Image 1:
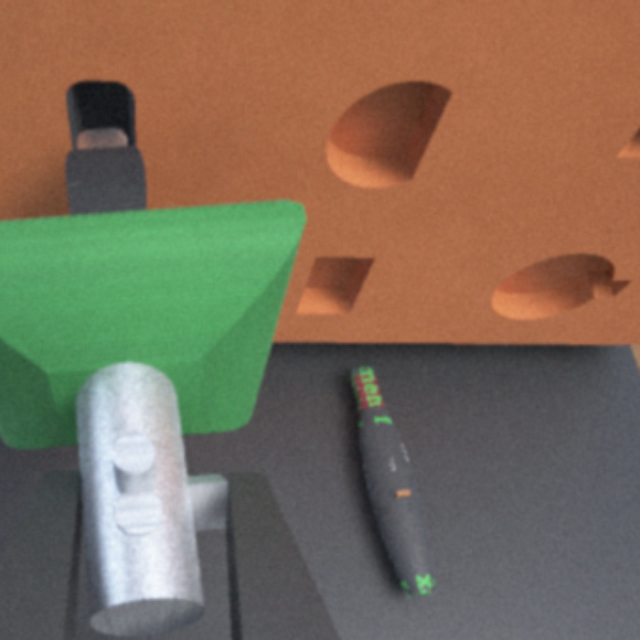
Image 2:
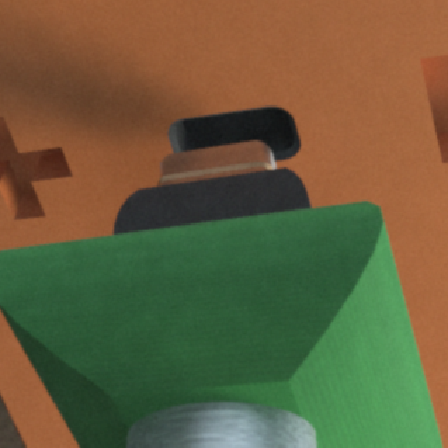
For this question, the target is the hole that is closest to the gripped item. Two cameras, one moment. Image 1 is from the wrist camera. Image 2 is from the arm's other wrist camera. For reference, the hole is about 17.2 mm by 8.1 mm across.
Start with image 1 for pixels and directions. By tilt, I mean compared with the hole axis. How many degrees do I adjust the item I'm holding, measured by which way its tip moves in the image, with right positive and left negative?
6°
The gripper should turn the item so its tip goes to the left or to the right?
So the tip goes to the right.
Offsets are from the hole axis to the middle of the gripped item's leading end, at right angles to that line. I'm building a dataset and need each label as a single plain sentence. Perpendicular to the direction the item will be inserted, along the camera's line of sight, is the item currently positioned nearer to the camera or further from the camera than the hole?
It is positioned further from the camera.
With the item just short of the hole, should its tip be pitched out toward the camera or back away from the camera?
Out toward the camera
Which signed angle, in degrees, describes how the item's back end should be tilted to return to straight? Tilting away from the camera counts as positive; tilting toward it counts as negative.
+3°
